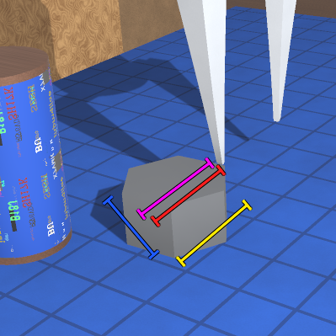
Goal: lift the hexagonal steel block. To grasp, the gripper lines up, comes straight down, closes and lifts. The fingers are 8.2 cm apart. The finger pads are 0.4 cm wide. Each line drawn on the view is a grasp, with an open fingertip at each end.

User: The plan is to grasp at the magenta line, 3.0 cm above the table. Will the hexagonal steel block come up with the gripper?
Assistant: Yes
